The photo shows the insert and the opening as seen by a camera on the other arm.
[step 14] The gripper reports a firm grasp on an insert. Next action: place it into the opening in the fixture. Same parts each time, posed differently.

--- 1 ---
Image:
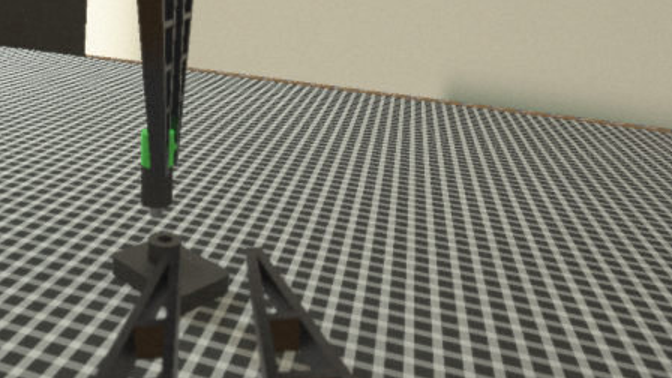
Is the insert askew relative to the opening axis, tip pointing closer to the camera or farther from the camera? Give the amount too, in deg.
0°
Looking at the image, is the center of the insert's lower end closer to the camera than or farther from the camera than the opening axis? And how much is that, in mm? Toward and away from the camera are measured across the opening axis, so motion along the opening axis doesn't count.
3.5 mm closer
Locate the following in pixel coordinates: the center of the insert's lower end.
[156, 215]

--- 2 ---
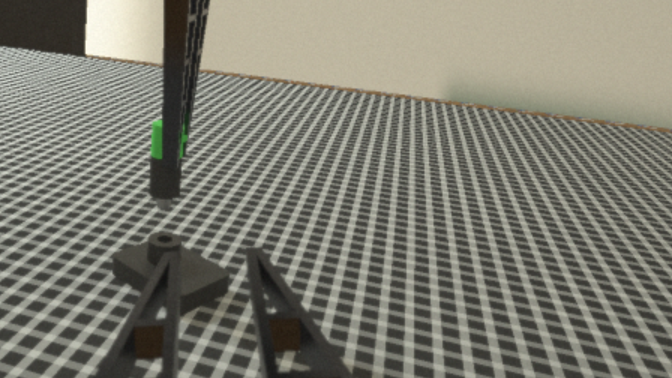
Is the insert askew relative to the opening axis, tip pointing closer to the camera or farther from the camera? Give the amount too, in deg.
2° closer
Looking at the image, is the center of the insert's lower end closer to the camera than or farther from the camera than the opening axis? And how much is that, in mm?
0.3 mm closer
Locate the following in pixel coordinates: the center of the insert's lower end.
[163, 207]

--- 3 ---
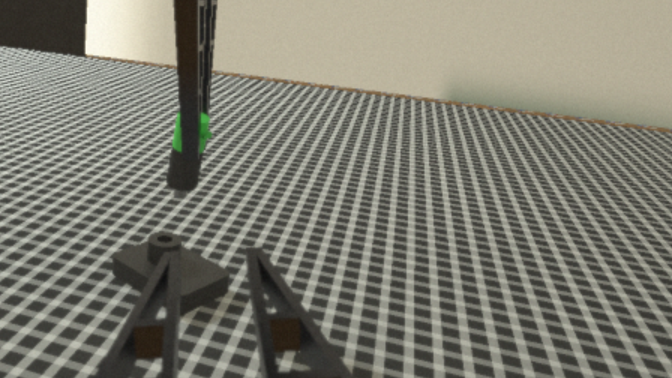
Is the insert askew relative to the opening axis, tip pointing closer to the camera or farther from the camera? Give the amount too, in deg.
8° farther
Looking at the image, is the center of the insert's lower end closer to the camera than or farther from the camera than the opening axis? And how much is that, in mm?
0.6 mm closer
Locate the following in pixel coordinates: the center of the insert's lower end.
[179, 195]

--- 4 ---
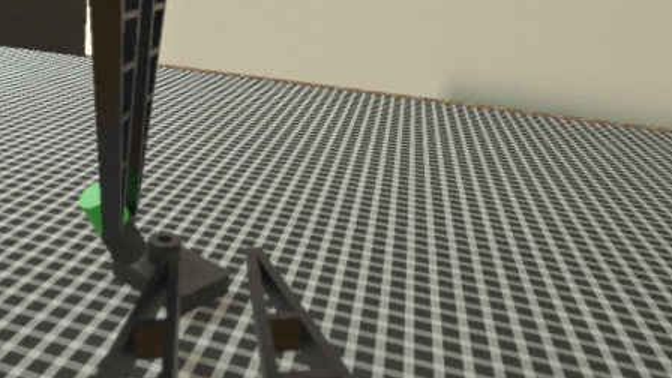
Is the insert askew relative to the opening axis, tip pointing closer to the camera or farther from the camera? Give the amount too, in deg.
19° farther
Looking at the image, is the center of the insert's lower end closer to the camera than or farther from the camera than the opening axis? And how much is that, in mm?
25.4 mm closer
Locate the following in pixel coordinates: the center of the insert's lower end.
[137, 262]

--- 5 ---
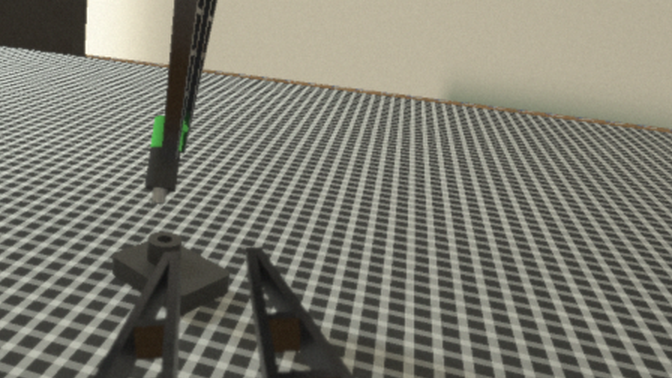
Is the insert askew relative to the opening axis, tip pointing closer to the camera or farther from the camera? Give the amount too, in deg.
32° closer
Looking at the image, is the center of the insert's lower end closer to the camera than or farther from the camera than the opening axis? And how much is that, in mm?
2.7 mm closer
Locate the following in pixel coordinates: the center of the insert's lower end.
[158, 203]

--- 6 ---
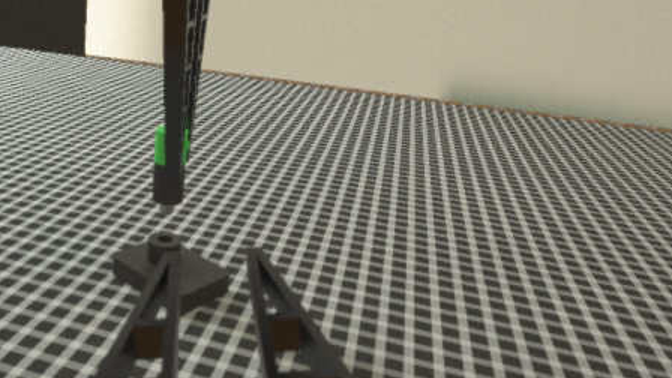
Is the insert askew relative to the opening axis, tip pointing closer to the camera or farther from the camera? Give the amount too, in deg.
0°
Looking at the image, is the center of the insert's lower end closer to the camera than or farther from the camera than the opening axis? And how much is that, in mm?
0.0 mm
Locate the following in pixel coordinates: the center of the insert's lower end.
[166, 212]

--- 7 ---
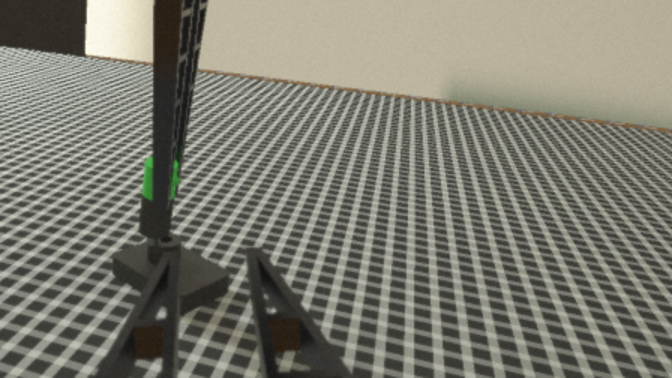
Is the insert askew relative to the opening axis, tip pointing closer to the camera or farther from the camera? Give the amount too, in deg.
6° farther
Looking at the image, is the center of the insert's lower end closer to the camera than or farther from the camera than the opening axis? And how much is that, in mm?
4.9 mm closer
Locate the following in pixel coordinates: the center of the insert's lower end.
[152, 243]

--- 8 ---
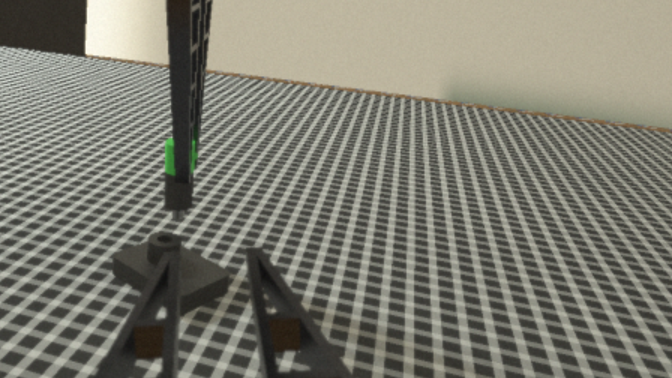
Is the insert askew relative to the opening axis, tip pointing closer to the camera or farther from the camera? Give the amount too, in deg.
2° farther
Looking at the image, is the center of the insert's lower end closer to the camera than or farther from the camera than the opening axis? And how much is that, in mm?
22.0 mm farther
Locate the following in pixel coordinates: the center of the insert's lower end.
[177, 216]
